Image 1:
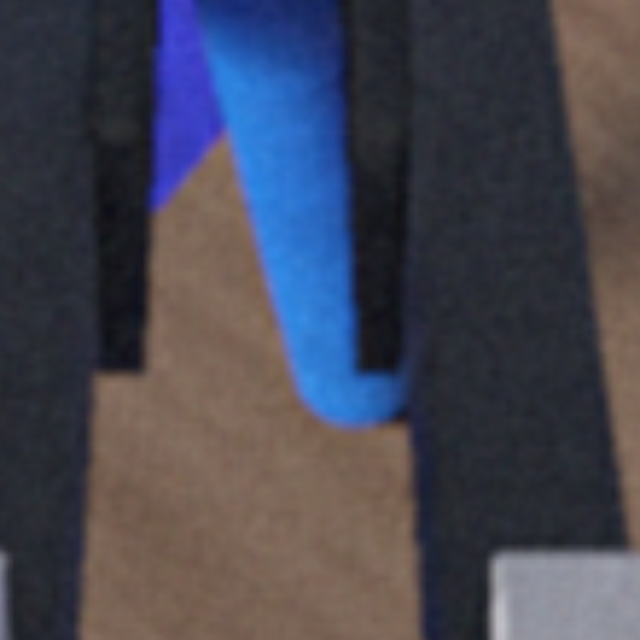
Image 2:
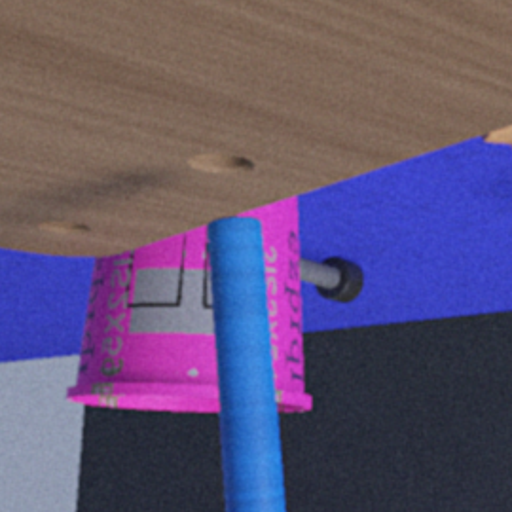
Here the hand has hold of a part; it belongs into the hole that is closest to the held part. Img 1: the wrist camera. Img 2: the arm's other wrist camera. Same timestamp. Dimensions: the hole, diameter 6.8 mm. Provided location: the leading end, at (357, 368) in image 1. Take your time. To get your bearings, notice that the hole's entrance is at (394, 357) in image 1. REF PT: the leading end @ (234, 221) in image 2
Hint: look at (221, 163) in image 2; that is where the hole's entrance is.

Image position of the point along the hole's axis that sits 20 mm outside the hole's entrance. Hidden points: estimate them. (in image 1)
(410, 204)
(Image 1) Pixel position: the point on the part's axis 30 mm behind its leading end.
(293, 93)
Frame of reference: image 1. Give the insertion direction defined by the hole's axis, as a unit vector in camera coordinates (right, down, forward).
[0.00, 0.54, 0.84]
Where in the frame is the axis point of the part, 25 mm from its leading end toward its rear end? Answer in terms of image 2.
(250, 447)
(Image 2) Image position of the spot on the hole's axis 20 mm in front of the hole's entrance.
(212, 333)
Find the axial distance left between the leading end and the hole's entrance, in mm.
7.8 mm
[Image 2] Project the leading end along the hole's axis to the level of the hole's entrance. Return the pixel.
(237, 155)
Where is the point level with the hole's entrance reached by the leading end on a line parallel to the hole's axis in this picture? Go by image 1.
(353, 422)
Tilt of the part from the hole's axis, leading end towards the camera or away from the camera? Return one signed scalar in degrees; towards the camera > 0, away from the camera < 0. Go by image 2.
1
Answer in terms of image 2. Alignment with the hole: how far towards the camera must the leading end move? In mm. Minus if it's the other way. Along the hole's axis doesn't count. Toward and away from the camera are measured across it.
-3.8
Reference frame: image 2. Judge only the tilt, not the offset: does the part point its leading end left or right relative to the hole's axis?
left
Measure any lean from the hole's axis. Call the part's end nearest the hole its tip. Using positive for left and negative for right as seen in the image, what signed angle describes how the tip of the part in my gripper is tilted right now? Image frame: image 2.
7°
